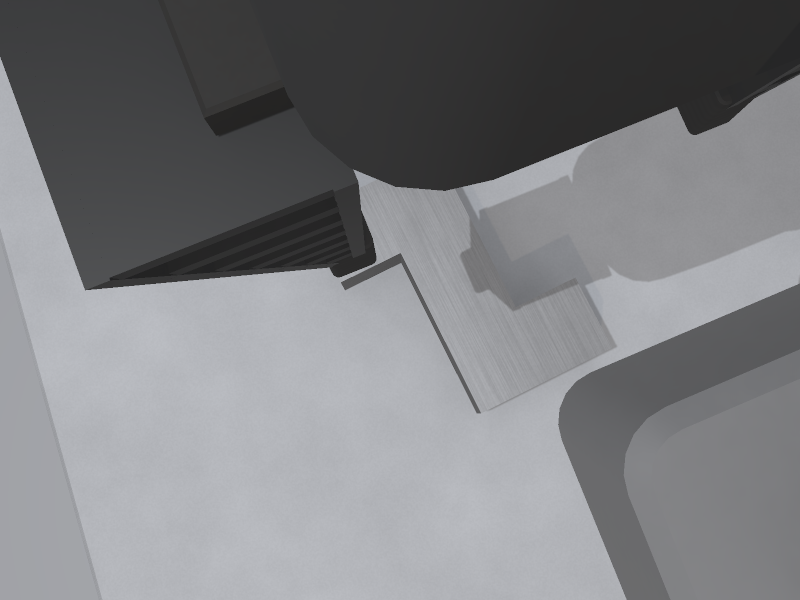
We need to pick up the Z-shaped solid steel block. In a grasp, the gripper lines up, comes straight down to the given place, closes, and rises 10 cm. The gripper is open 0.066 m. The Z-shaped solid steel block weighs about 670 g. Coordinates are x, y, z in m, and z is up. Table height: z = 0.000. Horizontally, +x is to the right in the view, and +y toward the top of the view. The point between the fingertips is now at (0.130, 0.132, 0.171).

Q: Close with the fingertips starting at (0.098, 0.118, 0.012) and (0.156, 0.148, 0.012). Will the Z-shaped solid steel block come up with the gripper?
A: Yes.
